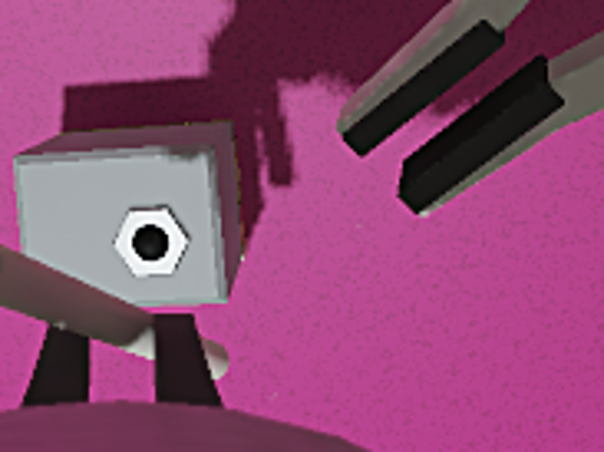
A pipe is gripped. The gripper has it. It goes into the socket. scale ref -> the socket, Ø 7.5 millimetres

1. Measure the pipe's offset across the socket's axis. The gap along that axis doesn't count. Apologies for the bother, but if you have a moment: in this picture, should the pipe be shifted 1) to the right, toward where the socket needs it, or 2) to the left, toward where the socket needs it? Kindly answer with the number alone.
2
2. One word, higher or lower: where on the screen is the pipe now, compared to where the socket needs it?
lower
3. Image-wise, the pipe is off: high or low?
Low
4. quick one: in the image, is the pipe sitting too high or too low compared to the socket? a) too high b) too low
b
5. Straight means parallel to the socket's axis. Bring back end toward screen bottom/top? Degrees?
Toward screen bottom, 22°
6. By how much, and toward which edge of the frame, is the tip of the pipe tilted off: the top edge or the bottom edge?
22° toward the bottom edge
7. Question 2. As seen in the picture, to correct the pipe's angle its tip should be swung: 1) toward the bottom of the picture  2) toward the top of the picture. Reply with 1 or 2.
2
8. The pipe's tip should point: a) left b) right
a
